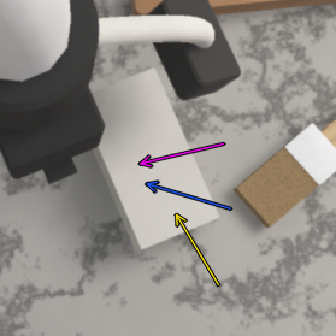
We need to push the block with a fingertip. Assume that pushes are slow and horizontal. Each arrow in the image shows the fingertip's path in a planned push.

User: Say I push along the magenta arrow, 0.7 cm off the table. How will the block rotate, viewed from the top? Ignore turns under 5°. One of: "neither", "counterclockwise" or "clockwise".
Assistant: neither
